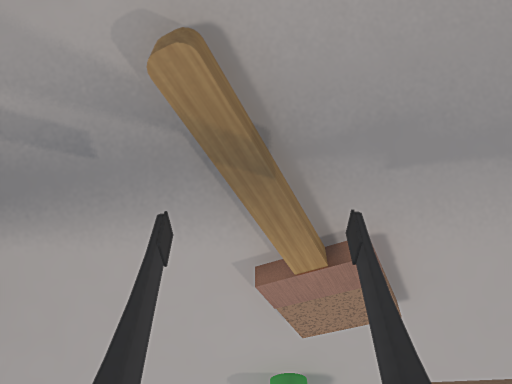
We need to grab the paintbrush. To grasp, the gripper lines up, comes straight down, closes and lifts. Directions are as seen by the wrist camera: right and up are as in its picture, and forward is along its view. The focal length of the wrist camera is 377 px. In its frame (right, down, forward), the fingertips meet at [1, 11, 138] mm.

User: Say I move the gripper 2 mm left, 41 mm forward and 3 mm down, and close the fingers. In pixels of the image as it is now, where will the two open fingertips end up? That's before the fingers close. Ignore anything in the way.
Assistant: [186, 222] and [322, 221]

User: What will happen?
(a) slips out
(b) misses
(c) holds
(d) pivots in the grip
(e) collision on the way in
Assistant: c
